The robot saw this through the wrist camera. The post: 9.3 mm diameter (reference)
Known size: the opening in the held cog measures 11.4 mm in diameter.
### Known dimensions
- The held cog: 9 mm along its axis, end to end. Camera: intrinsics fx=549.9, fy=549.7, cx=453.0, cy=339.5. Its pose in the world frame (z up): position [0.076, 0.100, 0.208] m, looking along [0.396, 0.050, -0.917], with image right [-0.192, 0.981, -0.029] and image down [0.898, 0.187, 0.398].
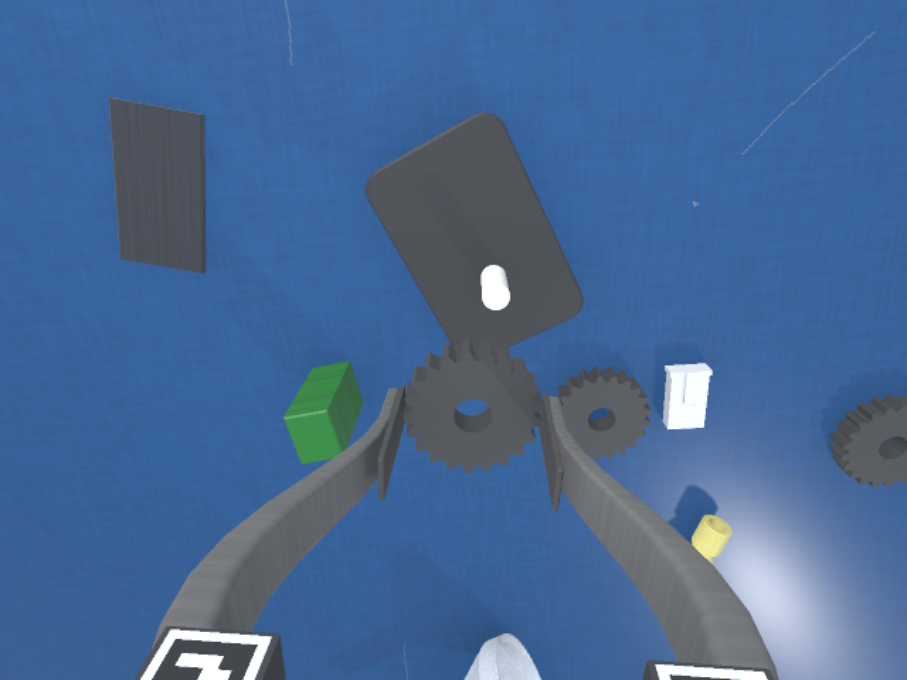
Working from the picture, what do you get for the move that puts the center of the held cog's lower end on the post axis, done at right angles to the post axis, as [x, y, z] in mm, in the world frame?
[-25.4, 3.0, 0.0]
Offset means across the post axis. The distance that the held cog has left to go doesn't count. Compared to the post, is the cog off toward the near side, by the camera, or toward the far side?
Toward the far side, 24 mm.
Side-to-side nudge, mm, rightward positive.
10 mm
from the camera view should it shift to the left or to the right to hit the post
to the right
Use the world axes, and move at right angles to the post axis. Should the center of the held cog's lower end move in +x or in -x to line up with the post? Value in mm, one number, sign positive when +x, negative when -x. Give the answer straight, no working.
-25
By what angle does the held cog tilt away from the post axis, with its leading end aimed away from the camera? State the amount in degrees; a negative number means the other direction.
-1
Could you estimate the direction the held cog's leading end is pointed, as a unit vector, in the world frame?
[-0.01, -0.05, -1.00]
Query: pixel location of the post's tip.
(496, 297)
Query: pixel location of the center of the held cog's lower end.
(471, 399)
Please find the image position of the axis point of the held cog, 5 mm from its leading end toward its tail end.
(472, 408)
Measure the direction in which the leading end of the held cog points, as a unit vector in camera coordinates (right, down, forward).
[-0.01, -0.41, 0.91]
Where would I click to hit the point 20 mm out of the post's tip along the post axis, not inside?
(498, 318)
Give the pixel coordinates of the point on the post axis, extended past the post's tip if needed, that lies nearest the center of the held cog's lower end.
(499, 326)
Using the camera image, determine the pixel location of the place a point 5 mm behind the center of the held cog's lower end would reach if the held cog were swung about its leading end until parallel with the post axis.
(471, 408)
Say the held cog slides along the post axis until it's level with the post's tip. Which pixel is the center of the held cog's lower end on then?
(471, 362)
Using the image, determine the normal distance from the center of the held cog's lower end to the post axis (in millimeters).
26 mm
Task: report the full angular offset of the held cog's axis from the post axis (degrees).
3 degrees
